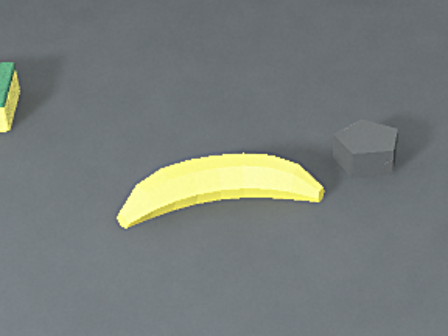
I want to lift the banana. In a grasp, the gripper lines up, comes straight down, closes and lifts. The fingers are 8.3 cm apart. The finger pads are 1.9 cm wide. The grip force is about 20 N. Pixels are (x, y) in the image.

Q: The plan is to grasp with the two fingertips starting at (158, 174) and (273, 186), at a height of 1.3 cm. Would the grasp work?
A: No.
